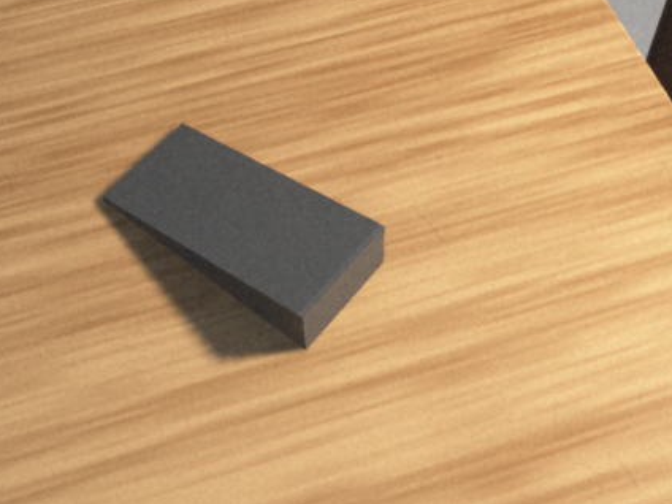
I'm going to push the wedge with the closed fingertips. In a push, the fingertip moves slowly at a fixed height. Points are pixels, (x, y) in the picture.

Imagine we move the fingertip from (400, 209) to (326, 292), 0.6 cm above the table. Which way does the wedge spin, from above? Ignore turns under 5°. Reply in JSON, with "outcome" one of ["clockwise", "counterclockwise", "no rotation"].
{"outcome": "clockwise"}
